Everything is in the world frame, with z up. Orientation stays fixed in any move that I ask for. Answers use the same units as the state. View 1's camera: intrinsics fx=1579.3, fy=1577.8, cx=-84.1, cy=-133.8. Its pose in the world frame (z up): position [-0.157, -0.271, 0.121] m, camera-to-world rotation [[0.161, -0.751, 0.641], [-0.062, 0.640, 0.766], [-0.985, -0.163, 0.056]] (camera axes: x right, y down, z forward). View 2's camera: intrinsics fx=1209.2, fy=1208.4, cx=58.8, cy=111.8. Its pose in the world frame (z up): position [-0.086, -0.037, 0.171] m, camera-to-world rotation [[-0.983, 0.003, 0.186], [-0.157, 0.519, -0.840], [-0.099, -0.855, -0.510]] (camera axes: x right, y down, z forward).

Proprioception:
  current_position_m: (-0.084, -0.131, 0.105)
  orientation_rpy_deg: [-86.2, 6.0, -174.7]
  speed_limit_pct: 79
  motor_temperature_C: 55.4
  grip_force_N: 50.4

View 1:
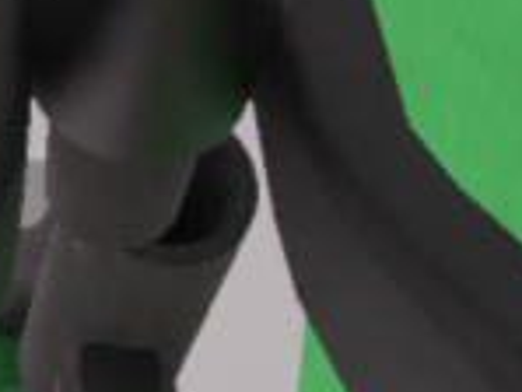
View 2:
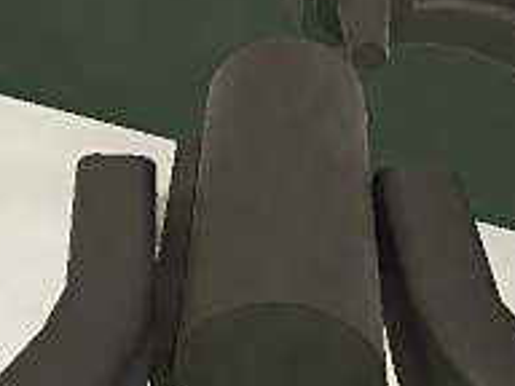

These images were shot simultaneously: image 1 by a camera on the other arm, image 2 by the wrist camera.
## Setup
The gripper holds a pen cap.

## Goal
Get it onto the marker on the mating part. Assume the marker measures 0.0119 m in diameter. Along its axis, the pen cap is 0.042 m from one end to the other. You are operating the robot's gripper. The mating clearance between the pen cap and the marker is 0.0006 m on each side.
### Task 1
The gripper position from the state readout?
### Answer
(-0.084, -0.131, 0.105)
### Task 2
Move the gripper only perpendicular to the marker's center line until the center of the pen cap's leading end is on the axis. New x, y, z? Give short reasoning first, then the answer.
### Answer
Now at (-0.084, -0.131, 0.105)
Move by (-0.009, 0.000, 0.005)
x: -0.084 - 0.009 = -0.093
y: -0.131 + 0.000 = -0.131
z: 0.105 + 0.005 = 0.110
Final answer: (-0.093, -0.131, 0.110)
